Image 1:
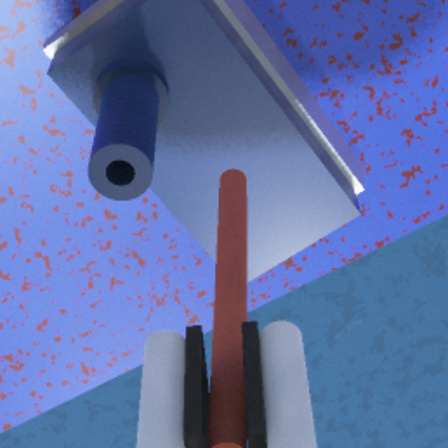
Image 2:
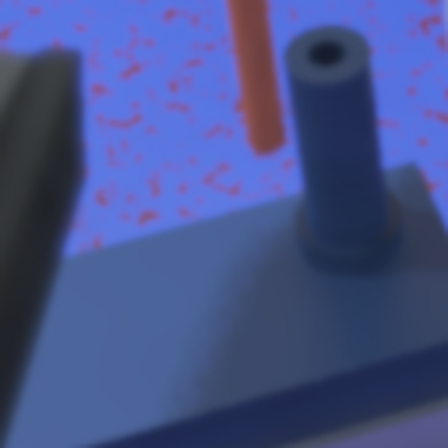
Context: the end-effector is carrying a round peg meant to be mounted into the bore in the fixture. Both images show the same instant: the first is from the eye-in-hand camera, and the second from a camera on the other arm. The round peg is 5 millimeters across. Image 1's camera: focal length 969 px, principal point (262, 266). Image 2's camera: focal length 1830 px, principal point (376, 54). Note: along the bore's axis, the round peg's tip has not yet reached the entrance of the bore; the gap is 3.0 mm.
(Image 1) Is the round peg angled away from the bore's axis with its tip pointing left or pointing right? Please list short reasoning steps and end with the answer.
Tip at (233, 181)
50 mm back along its center line: (229, 355)
If it were straight, that would be at (242, 354)
The difference has a component of 13.0 px left
At about 7.16 px/mm, that's 13.0 / 7.16 = 1.8 mm
Its tail end leans asin(1.8 / 50) = 2° that way, so its tip points right
Answer: Right
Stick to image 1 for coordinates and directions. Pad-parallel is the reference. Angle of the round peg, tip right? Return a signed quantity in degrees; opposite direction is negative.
2
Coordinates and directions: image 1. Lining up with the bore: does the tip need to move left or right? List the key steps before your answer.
Tip at (233, 181), bore at (120, 173)
Gap along the axis ≈ 3.0 mm
Pushed straight in, it lands at (232, 173)
Its miss has a component of 112.4 px right
Scale that way ≈ 5.46 px/mm
Offset = 112.4 / 5.46 = 20.6 mm
Answer: Left
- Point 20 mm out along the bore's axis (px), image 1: (111, 230)
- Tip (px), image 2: (266, 141)
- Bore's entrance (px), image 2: (326, 53)
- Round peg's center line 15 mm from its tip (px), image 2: (253, 48)
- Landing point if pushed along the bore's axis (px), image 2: (269, 158)
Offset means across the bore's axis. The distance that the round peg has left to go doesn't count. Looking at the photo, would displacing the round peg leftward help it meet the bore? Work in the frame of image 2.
No
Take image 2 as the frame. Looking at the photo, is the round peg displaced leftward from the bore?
Yes
